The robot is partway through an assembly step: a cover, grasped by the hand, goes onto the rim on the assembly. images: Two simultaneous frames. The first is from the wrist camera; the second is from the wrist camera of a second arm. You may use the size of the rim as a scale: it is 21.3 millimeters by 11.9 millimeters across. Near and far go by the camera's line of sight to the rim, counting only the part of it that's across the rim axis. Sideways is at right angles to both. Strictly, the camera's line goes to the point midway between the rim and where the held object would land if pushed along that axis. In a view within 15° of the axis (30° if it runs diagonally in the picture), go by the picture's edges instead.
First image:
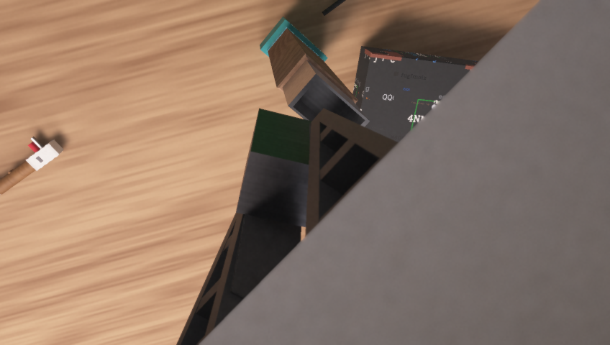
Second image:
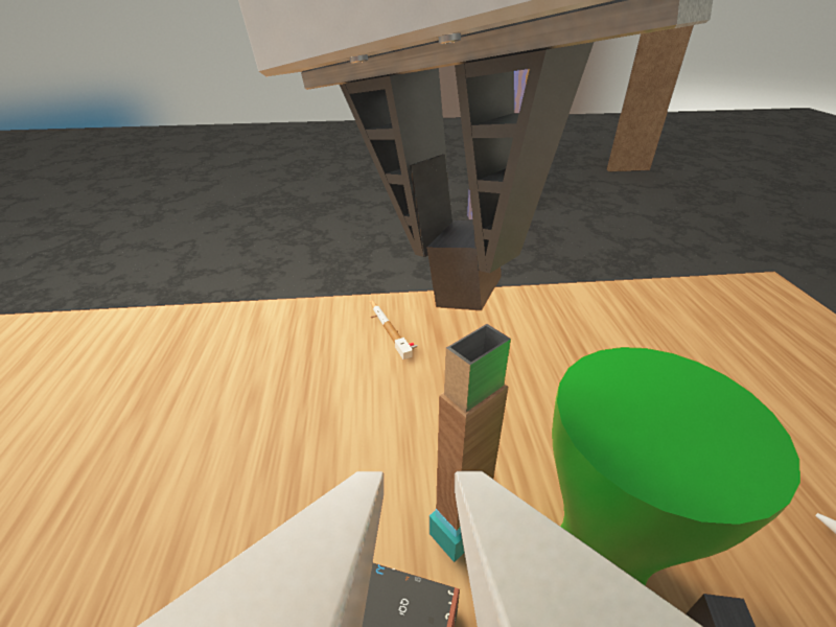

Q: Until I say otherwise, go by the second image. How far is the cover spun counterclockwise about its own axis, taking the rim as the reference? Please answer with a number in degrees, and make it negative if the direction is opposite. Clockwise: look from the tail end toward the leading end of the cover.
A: +27
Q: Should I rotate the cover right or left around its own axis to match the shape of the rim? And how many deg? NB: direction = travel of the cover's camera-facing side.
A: Left, 27°
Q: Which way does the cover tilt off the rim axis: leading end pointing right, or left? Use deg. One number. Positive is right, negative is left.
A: +9
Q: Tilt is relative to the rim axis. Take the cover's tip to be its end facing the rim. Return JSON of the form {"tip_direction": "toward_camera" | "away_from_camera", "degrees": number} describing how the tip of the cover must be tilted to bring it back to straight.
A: {"tip_direction": "away_from_camera", "degrees": 6}
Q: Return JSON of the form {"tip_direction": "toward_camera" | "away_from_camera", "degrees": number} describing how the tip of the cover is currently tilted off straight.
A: {"tip_direction": "toward_camera", "degrees": 6}
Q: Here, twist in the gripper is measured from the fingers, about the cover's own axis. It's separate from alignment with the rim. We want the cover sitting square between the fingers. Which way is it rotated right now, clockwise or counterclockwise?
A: Right now it's rotated counterclockwise, by 23°.
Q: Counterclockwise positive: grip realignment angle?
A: -23°
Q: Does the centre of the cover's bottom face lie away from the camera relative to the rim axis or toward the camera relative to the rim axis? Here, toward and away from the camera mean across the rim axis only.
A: Away
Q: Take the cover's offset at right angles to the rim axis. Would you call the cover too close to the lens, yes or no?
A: No
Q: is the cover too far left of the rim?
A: yes
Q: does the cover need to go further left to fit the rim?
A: no
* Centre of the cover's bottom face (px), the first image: (301, 147)
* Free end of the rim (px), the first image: (329, 113)
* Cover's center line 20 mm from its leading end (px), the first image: (300, 190)
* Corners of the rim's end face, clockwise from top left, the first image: (315, 73), (369, 121), (342, 150), (287, 105)
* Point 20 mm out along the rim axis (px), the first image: (342, 135)
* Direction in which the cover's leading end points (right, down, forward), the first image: [0.00, -0.52, 0.85]
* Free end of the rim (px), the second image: (478, 343)
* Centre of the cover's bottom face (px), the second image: (469, 292)
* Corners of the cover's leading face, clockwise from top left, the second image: (459, 275), (501, 277), (481, 311), (435, 308)
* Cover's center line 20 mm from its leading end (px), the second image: (464, 238)
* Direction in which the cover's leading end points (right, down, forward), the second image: [0.15, 0.87, 0.48]
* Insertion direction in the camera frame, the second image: [0.01, 0.80, 0.59]
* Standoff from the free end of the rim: 15 mm
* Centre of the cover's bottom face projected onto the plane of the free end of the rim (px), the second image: (467, 325)
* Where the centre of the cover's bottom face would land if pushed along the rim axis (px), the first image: (295, 130)
